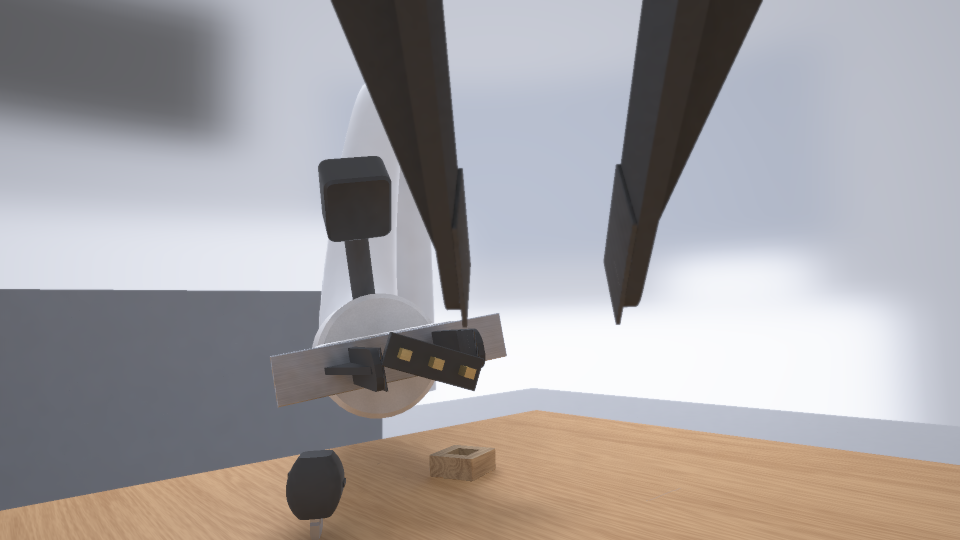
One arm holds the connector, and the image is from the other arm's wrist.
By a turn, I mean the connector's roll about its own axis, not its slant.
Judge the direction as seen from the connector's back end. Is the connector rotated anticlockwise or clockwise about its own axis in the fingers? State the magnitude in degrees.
anticlockwise, 26.9°
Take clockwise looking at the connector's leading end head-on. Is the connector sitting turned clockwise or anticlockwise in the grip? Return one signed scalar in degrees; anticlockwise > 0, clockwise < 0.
-26.9
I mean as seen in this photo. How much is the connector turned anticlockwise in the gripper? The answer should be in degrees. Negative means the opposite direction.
-26.9
